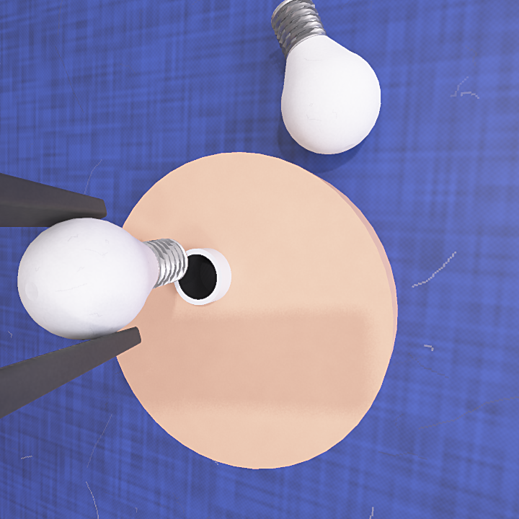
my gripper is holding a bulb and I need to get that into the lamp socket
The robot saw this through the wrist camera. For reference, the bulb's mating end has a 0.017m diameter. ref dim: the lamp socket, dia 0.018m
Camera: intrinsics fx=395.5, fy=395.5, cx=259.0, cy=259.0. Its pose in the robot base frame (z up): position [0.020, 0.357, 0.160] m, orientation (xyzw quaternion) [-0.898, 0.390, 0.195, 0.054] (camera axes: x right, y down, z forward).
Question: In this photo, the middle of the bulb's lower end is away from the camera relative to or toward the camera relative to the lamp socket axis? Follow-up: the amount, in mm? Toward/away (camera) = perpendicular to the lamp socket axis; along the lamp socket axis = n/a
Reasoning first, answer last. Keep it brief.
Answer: Leading end at (170, 259), lamp socket at (196, 276)
Gap along the axis ≈ 9.0 mm
Pushed straight in, it lands at (184, 258)
Its miss has a component of 10.1 px away from the camera
Scale that way ≈ 2.16 px/mm
Offset = 10.1 / 2.16 = 4.7 mm
Final answer: Away, 4.7 mm
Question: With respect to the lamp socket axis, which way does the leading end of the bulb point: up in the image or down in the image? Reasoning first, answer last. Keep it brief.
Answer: Leading end at (170, 259)
50 mm back along its center line: (49, 287)
If it were straight, that would be at (54, 270)
The difference has a component of 15.5 px down in the image
At about 3.86 px/mm, that's 15.5 / 3.86 = 4.0 mm
Its back end leans asin(4.0 / 50) = 5° that way, so its leading end points up in the image
Final answer: Up
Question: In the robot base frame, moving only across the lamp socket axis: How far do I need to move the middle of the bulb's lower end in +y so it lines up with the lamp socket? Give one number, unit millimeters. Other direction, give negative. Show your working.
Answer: Move down in the image ≈ 7.8 mm, along [-0.63, -0.77, 0.00]
Move away from the camera ≈ -4.7 mm, along [-0.77, 0.63, 0.00]
y: 7.8 × -0.77 + -4.7 × 0.63 = -9.0 mm
Final answer: -9.0
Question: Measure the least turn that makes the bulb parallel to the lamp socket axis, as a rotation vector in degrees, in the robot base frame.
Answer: [-2, 5, 0]
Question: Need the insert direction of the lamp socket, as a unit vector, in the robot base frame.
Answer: [0.00, 0.00, -1.00]
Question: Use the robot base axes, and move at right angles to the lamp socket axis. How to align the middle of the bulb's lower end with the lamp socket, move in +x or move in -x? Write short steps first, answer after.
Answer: Move down in the image ≈ 7.8 mm, along [-0.63, -0.77, 0.00]
Move away from the camera ≈ -4.7 mm, along [-0.77, 0.63, 0.00]
x: 7.8 × -0.63 + -4.7 × -0.77 = -1.3 mm
Final answer: -x
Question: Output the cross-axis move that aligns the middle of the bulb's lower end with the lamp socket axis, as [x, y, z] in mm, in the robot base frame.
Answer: [-1.3, -9.0, 0.0]
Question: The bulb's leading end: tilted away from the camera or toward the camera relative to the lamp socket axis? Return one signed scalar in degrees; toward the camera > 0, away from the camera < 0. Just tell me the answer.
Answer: 3
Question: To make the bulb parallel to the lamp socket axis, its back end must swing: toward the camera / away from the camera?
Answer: Toward
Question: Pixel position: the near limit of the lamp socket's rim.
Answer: (216, 274)
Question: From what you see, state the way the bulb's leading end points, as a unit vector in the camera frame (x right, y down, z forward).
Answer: [0.43, -0.14, 0.89]
